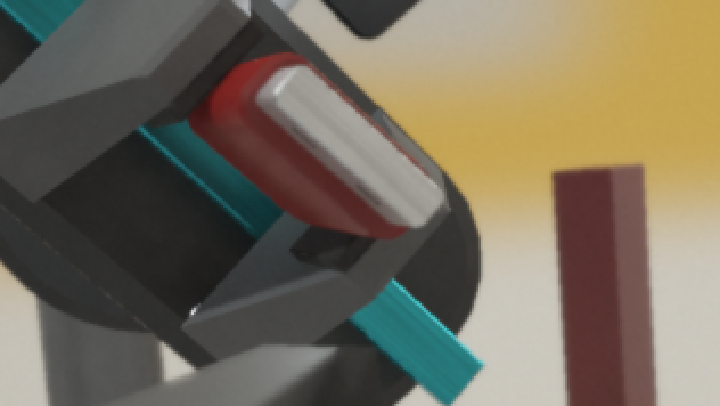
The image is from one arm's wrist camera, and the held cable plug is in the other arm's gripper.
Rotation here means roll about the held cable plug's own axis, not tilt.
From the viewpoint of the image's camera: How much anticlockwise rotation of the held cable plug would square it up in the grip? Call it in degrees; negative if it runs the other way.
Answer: -2
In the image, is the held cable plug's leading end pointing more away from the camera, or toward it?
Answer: toward
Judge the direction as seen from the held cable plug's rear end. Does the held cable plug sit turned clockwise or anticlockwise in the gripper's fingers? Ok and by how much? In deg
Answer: clockwise, 2°
